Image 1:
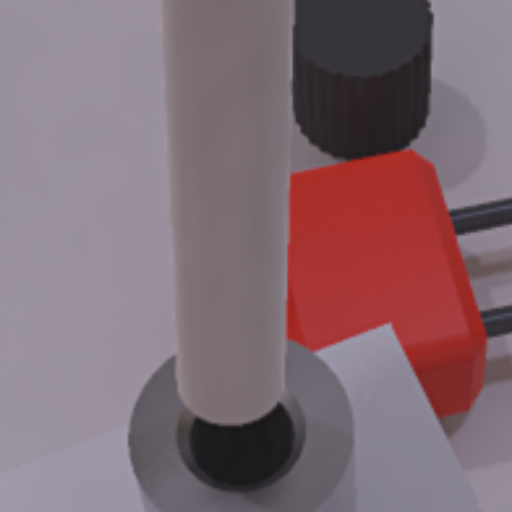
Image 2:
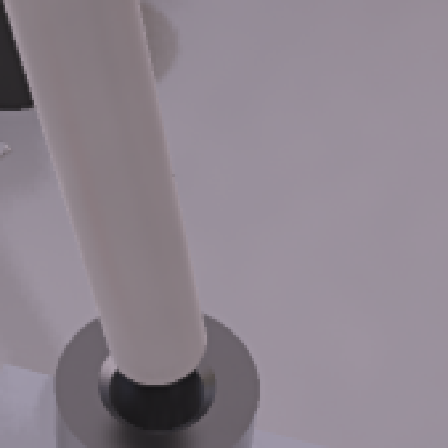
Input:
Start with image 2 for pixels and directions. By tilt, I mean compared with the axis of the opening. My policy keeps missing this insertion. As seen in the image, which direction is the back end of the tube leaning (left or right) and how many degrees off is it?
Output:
Left, 9 degrees
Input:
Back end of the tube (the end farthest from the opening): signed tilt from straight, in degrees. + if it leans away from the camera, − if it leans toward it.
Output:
-7°
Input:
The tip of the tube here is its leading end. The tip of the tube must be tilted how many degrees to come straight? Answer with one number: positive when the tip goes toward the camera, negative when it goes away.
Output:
+7°
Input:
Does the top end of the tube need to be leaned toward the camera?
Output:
No
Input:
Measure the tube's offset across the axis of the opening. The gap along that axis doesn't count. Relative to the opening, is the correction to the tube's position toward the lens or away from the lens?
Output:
Away from the lens
